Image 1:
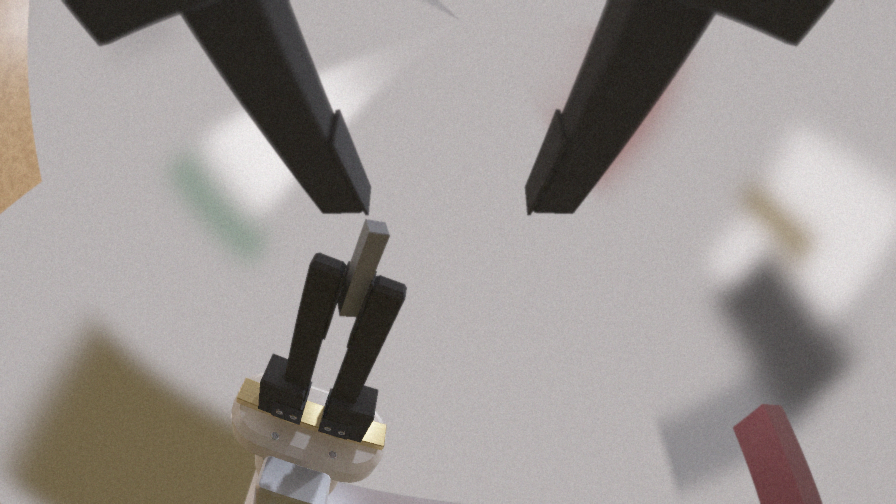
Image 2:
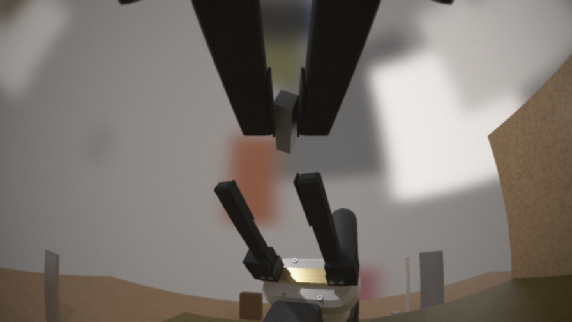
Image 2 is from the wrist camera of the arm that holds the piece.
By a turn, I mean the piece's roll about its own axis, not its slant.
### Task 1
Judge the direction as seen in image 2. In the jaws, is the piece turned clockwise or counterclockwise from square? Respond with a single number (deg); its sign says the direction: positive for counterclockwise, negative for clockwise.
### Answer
-22
